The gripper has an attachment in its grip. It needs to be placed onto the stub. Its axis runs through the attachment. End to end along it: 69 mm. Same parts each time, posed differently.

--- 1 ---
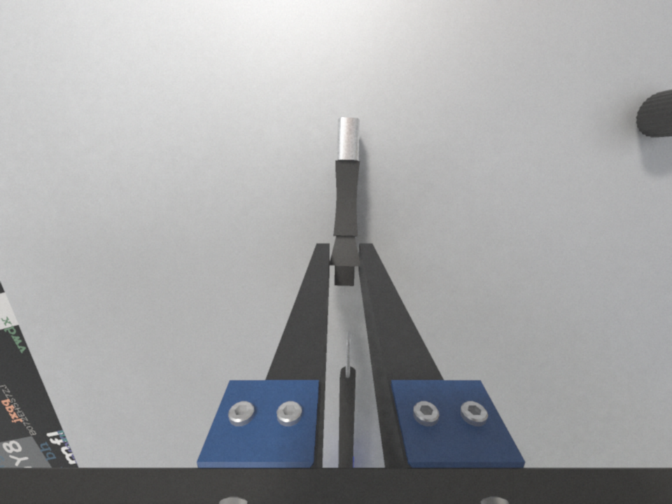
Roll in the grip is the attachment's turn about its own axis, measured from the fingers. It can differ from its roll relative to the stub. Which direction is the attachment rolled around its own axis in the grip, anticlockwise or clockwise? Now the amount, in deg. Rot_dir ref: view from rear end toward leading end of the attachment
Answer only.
0 degrees
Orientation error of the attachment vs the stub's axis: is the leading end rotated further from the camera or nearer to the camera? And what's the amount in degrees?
15 degrees nearer
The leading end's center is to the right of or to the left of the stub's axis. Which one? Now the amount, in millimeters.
2.7 mm left
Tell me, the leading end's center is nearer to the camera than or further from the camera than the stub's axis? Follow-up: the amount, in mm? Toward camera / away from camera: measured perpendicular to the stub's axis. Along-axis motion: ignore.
0.2 mm further
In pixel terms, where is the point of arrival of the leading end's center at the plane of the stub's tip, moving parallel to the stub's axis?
(342, 334)

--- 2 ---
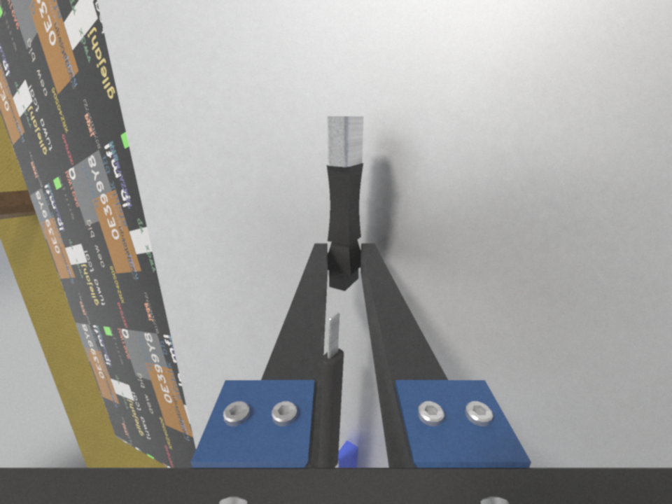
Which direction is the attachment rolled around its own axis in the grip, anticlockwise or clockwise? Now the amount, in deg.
29 degrees clockwise
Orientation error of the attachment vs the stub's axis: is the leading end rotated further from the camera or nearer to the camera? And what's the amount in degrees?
4 degrees further
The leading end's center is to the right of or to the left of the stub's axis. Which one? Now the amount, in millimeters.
3.6 mm right
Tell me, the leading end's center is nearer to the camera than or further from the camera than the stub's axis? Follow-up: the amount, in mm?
7.6 mm further
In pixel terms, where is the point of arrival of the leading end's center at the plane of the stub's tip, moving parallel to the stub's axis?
(342, 307)

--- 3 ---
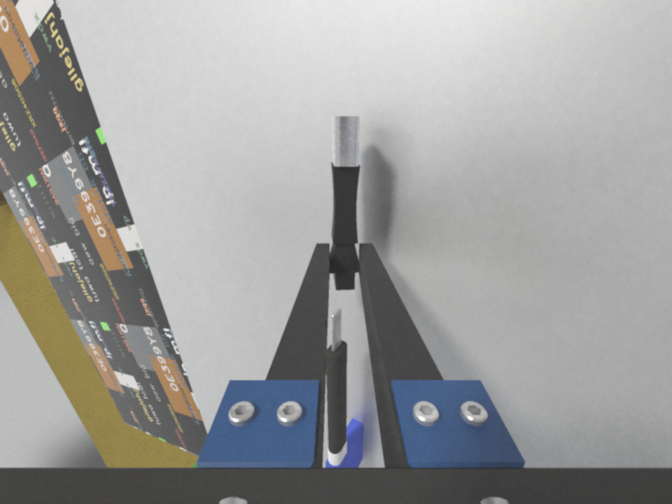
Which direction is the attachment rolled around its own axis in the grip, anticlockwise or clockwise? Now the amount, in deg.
4 degrees anticlockwise
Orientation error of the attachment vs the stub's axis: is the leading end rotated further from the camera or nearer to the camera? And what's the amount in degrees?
1 degree nearer
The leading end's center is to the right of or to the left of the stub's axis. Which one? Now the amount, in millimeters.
3.5 mm right
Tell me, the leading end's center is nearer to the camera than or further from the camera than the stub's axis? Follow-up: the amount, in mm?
3.7 mm further
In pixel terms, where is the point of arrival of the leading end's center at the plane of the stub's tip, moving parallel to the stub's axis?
(343, 306)

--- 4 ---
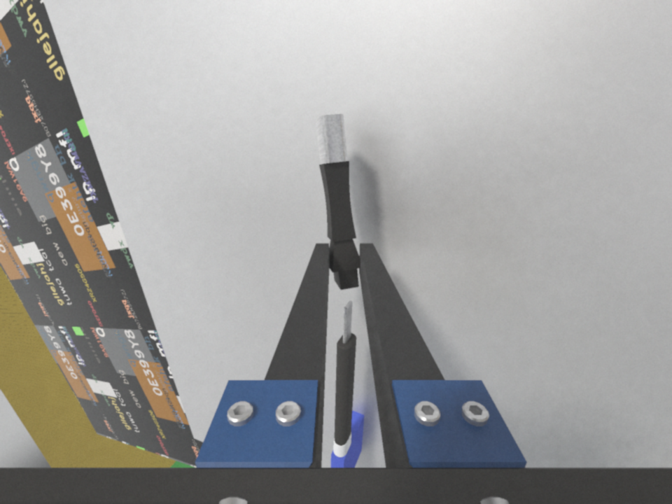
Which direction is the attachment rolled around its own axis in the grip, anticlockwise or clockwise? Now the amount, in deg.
12 degrees anticlockwise
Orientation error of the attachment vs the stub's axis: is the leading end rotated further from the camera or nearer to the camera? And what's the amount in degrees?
9 degrees nearer
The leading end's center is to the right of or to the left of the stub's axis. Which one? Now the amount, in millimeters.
1.3 mm left
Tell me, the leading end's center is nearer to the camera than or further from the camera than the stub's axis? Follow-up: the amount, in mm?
2.6 mm nearer
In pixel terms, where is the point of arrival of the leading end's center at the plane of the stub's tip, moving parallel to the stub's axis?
(345, 307)

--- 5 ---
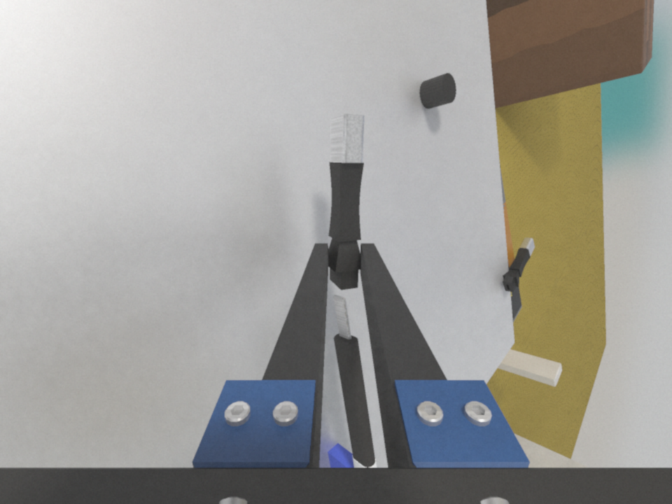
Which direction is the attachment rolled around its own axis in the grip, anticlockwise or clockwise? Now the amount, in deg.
22 degrees anticlockwise
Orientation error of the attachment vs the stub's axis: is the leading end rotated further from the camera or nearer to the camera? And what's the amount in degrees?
3 degrees further
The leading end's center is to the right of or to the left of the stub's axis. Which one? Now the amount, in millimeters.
2.7 mm right
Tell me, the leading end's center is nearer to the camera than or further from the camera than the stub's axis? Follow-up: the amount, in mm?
0.2 mm nearer
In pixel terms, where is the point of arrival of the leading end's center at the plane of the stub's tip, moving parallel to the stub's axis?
(345, 295)
